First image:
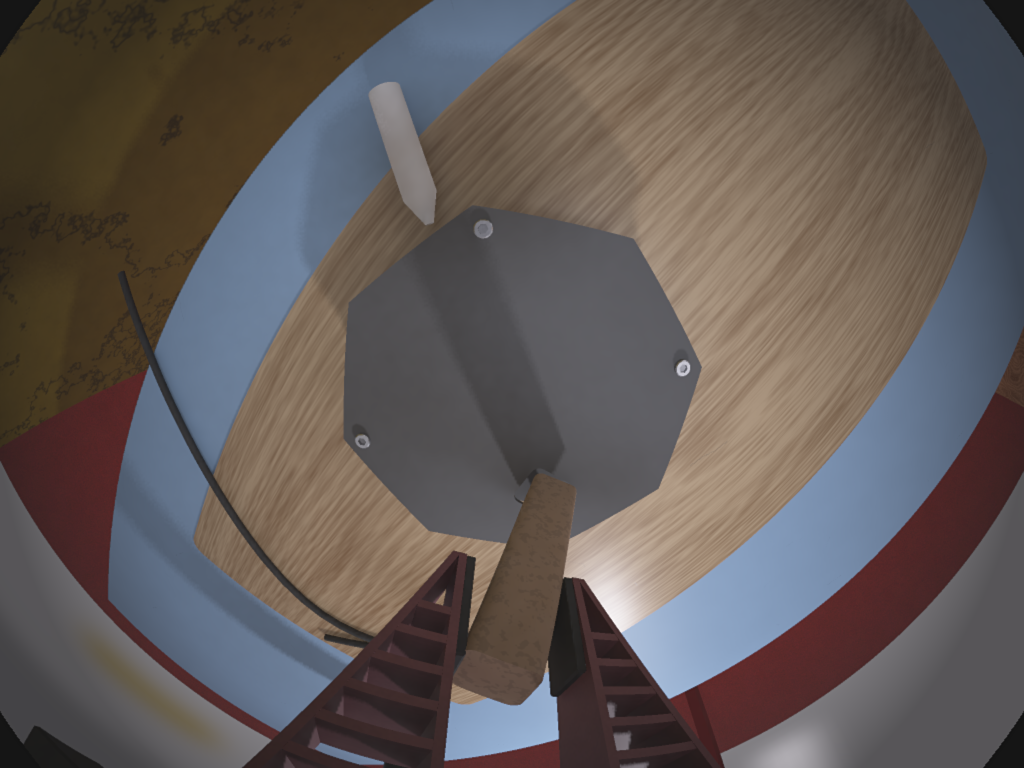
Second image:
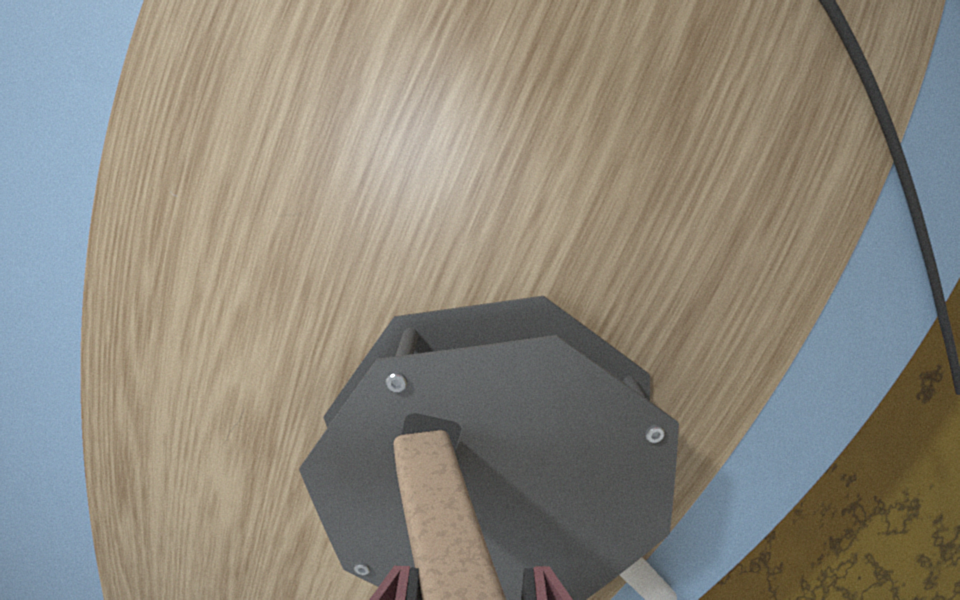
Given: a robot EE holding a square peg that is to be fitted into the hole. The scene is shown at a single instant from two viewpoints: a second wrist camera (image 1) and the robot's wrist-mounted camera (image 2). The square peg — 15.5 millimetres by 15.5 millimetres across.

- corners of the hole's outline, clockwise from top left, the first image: [536, 465], [574, 486], [547, 516], [510, 498]

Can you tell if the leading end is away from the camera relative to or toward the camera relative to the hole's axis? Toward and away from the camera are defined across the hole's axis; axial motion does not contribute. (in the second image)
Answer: away

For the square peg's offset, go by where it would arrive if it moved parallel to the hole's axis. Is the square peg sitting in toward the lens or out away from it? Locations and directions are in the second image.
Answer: out

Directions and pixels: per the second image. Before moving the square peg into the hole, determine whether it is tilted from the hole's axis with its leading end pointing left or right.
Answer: left

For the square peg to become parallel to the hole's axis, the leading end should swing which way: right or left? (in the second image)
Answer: right

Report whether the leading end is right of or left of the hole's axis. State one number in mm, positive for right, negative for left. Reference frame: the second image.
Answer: -1.3
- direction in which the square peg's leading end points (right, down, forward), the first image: [0.22, -0.21, 0.95]
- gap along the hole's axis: 4.8 mm

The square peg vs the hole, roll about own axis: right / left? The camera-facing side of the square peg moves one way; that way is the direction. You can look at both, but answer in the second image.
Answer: left

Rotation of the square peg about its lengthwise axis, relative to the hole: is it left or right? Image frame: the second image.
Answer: left
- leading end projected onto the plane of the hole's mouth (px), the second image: [424, 444]
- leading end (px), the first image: [549, 497]
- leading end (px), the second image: [422, 454]
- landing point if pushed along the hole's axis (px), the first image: [548, 489]
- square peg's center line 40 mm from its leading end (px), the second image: [451, 562]
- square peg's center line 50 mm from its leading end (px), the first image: [520, 597]
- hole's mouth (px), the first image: [542, 492]
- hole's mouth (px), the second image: [429, 440]
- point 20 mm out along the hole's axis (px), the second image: [423, 485]

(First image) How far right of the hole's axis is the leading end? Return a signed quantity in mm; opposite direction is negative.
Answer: 2.2
